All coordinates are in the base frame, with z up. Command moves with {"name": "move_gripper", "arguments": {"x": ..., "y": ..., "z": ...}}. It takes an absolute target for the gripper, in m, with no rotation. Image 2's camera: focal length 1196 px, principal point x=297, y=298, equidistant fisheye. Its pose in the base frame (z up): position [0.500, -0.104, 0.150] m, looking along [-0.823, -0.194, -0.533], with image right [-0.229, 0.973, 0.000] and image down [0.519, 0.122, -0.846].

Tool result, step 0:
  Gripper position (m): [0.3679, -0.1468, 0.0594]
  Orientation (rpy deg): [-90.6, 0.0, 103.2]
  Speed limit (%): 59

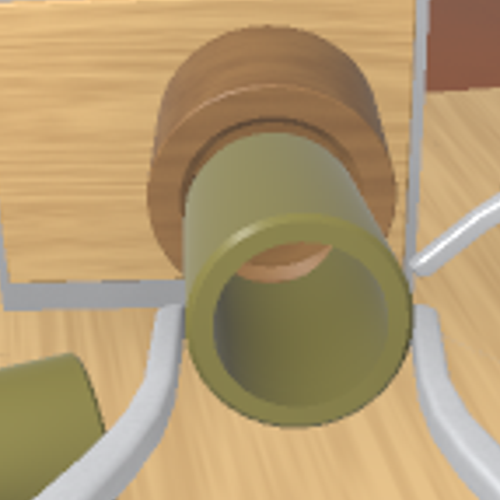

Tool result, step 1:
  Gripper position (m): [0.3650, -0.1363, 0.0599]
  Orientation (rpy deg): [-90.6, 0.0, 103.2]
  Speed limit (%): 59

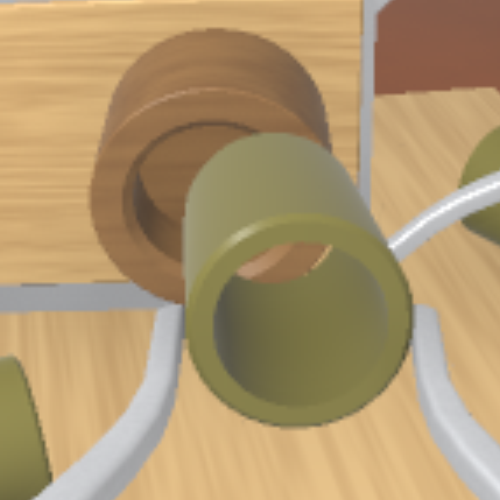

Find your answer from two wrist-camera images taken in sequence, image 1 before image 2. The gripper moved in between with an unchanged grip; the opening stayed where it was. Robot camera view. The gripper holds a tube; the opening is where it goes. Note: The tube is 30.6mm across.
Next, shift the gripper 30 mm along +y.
{"name": "move_gripper", "arguments": {"x": 0.3650, "y": -0.1063, "z": 0.0599}}
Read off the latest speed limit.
59%
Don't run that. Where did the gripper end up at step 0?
[0.3679, -0.1468, 0.0594]
